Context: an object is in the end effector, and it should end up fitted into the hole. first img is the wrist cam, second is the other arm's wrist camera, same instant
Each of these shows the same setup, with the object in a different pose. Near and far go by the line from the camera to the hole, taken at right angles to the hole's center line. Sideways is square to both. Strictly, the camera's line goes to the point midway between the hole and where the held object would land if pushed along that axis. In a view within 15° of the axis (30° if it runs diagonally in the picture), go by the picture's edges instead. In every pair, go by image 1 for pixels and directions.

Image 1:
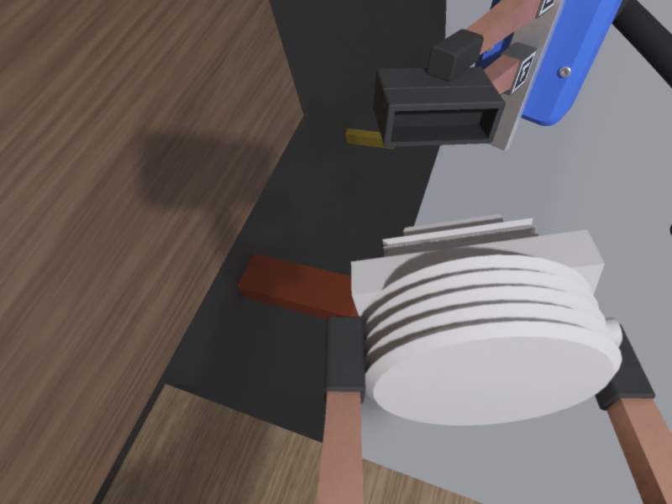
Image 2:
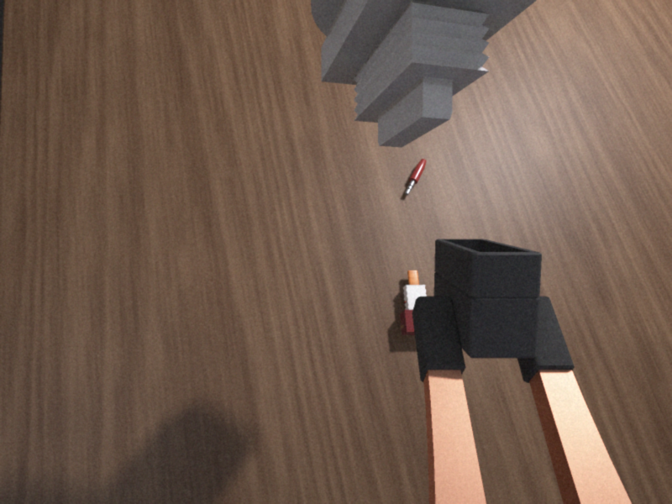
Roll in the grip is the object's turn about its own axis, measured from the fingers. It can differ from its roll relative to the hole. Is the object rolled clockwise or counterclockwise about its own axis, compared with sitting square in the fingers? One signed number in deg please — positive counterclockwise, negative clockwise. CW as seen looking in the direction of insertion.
14

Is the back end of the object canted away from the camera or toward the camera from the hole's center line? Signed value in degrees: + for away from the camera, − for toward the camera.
-3

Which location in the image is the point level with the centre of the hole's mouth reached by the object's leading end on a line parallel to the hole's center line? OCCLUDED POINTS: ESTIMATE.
(429, 171)

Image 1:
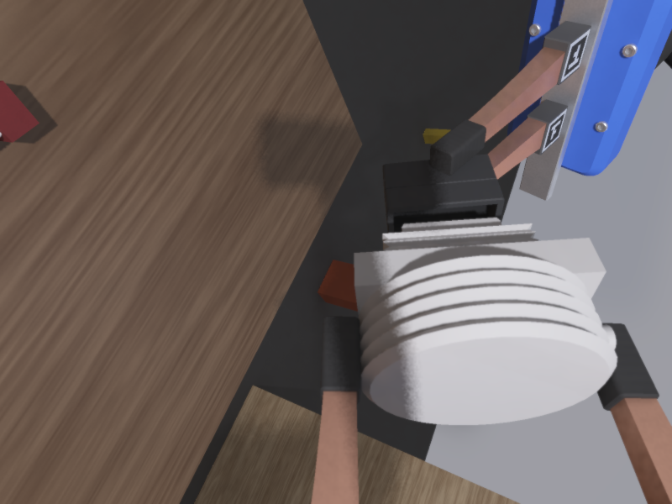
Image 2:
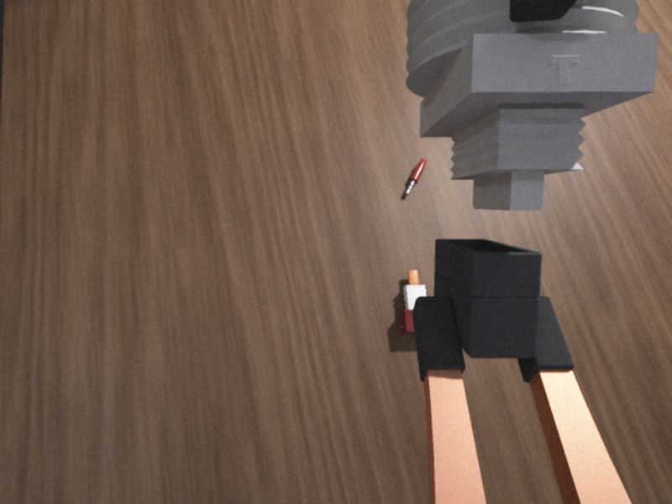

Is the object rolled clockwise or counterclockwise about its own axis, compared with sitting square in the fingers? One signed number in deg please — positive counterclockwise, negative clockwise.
8

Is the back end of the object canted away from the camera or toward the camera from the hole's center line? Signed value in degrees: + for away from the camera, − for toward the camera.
0

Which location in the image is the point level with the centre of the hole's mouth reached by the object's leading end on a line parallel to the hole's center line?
(444, 208)
